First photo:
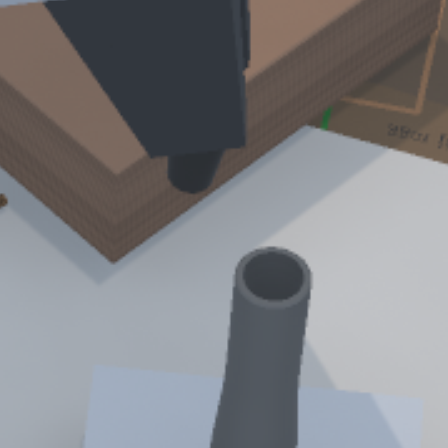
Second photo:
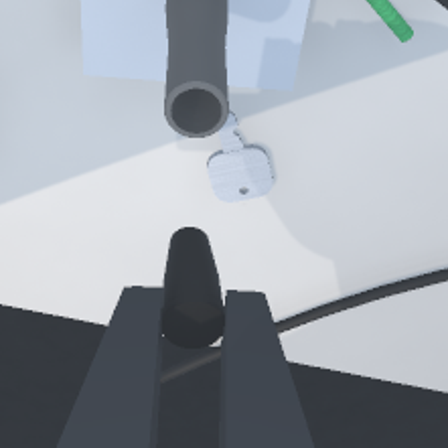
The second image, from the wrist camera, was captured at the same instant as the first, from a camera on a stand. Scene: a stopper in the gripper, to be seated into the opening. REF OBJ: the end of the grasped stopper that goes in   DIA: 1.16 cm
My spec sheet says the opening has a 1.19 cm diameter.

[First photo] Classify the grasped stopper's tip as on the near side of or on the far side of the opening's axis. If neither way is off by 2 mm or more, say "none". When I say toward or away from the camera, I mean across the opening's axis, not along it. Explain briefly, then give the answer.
The first photo: tip at (190, 174), opening at (273, 276)
The second photo: tip at (189, 242), opening at (196, 111)
Let g be the gap along the axis, d the offset away from the first photo's camera, and s the offset to the right in the first photo
s ≈ -17.6 mm
In the first photo it looks 16.6 mm out along the axis: 0.64 g + 0.77 d + 0.02 s = 16.6
In the second photo it looks -1.4 mm across the axis (right is positive): -1.0 d + 0.06 s = -1.4
Solving: g = 26.1 mm, d = 0.3 mm
=> none
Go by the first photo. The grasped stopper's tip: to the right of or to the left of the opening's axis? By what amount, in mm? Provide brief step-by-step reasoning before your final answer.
Tip at (190, 174), opening at (273, 276)
Gap along the axis ≈ 26.0 mm
Pushed straight in, it lands at (183, 266)
Its miss has a component of 90.6 px left
Scale that way ≈ 5.16 px/mm
Offset = 90.6 / 5.16 = 17.6 mm
=> left, 17.6 mm
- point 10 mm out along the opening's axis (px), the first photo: (277, 241)
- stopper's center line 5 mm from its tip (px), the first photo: (193, 156)
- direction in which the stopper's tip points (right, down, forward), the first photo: [-0.13, 0.41, 0.90]
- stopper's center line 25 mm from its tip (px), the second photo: (193, 320)
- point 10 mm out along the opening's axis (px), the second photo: (196, 135)
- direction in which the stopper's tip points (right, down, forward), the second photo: [-0.05, -0.61, 0.79]
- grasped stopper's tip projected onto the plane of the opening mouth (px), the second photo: (190, 173)
